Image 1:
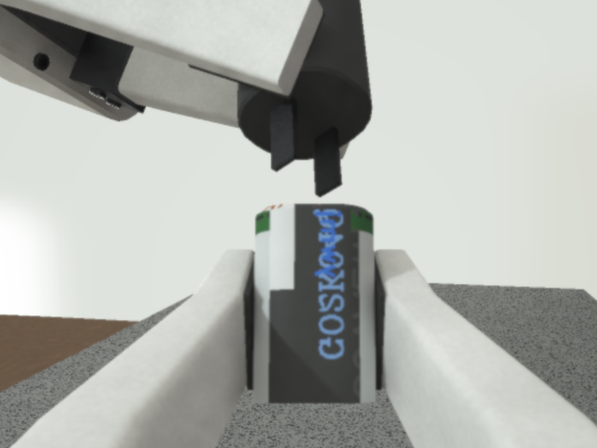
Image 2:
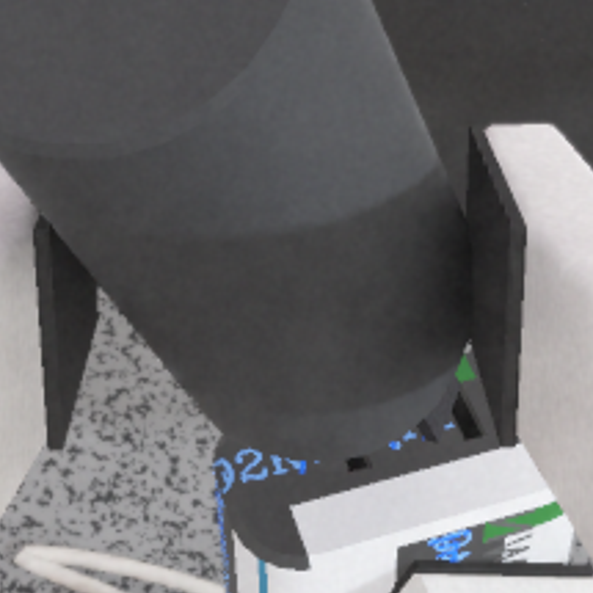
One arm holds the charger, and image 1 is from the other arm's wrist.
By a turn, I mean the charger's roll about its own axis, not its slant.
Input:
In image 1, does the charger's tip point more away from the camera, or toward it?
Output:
toward

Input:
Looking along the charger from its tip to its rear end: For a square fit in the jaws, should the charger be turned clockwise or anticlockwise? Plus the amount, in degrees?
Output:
clockwise, 24°
